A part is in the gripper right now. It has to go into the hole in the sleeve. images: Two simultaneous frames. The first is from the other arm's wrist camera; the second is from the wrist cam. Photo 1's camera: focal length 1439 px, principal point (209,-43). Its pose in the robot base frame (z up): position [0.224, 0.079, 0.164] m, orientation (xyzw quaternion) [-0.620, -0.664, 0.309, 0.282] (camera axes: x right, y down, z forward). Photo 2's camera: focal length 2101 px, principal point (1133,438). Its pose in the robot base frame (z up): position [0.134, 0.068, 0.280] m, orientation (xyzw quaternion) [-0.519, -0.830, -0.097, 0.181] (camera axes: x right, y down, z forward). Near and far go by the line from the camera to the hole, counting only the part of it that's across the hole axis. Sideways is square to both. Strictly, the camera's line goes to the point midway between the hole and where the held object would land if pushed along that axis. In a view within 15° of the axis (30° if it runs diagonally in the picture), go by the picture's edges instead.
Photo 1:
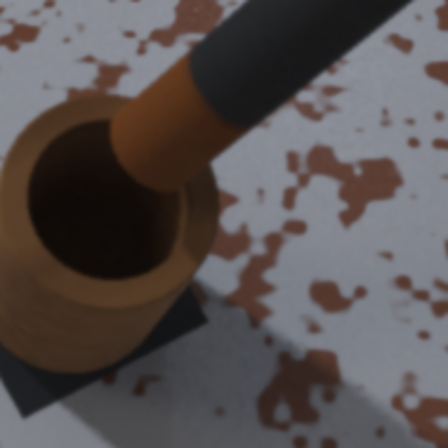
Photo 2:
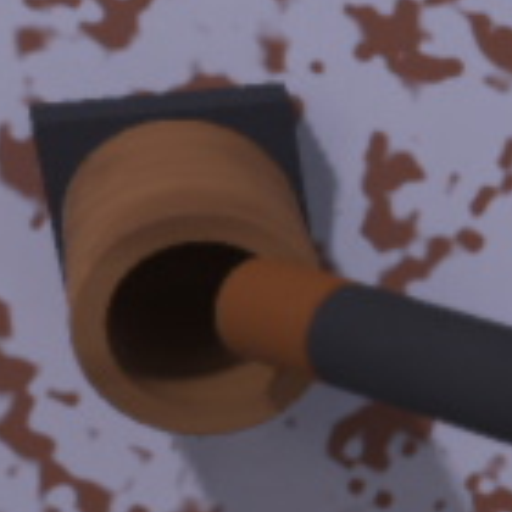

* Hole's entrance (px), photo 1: (110,197)
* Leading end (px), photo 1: (143,153)
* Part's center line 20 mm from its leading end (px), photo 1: (257,58)
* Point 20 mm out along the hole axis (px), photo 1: (141,137)
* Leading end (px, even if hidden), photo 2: (255,306)
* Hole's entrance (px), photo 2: (204,325)
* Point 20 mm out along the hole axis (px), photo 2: (219,398)
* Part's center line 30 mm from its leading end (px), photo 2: (454,367)
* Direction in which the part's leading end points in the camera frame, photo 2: [-0.85, -0.23, 0.47]
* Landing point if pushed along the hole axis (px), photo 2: (253,297)
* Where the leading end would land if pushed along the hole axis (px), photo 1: (139,161)
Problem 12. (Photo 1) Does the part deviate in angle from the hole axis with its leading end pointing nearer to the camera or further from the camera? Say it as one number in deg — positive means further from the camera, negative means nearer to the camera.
-28
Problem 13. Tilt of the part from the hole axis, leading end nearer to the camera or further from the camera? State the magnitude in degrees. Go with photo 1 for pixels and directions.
Nearer, 28°
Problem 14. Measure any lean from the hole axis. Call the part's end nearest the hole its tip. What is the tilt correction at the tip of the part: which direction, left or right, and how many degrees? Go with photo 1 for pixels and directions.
Right, 18°
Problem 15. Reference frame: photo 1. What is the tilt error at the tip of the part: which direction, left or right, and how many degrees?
Left, 18°
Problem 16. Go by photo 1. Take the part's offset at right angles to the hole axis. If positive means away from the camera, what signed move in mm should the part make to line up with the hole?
-5.6 mm
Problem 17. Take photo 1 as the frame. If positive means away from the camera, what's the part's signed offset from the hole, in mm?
+5.6 mm
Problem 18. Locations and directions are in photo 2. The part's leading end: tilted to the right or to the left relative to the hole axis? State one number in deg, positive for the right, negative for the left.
-33
